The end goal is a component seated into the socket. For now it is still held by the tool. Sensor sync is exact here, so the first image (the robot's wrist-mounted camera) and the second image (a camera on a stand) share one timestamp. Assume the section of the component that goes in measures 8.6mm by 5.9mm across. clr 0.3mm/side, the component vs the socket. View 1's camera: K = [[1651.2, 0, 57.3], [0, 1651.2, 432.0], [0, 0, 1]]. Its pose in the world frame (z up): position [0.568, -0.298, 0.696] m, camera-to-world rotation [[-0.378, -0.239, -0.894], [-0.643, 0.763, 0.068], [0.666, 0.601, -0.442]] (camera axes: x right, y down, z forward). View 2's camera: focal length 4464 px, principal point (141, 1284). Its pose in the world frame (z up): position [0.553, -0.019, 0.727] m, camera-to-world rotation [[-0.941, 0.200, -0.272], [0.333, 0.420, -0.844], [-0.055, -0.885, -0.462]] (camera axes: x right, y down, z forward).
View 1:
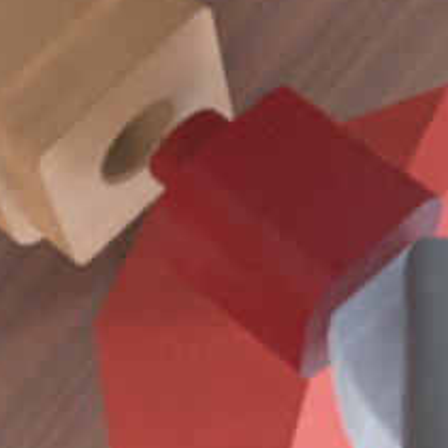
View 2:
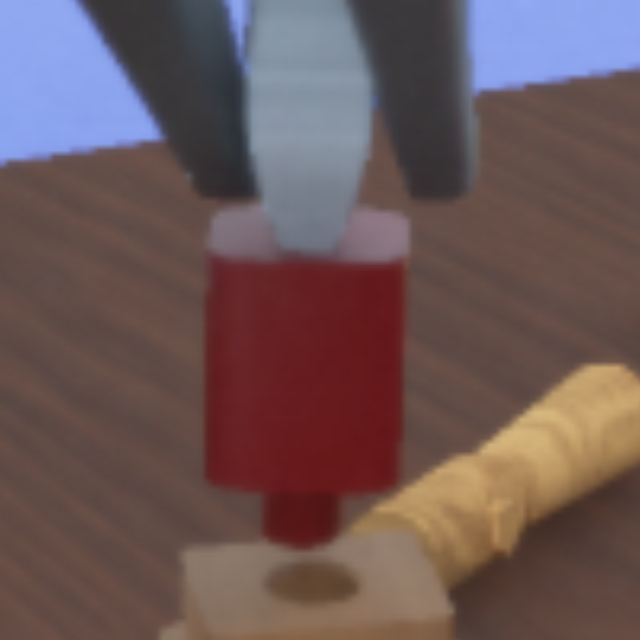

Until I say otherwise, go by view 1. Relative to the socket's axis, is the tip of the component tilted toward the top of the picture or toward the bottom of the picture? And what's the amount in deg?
Up, 1°
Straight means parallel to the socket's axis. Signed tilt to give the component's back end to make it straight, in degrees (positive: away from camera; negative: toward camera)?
-4°
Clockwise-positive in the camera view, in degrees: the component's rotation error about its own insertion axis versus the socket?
9°
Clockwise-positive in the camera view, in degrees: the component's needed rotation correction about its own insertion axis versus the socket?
-9°
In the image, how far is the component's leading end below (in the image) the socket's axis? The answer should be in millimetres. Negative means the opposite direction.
-2
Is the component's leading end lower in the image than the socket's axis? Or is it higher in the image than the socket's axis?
Higher
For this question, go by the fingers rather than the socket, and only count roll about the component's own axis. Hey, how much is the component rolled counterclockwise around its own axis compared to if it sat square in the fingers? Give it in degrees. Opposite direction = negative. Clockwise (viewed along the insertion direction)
10
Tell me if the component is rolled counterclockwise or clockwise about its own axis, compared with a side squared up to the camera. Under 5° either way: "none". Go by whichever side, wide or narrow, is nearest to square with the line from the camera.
Clockwise
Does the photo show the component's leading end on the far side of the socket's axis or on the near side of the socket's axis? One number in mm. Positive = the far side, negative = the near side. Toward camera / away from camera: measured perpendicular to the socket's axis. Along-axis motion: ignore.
0
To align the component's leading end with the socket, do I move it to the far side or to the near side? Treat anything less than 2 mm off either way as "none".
none
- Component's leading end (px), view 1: (181, 141)
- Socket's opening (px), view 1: (141, 141)
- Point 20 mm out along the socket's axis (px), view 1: (307, 267)
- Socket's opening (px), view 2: (314, 582)
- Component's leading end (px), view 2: (301, 532)
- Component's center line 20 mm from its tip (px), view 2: (308, 260)
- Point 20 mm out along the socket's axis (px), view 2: (304, 312)
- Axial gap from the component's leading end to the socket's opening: 3 mm
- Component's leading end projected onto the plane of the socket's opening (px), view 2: (302, 574)
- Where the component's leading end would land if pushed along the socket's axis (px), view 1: (156, 122)
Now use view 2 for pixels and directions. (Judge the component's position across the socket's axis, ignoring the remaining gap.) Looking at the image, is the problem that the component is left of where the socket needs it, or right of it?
It's left of it.
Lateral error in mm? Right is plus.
-1 mm
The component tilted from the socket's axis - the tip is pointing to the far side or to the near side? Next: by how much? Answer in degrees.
Near side, 1°
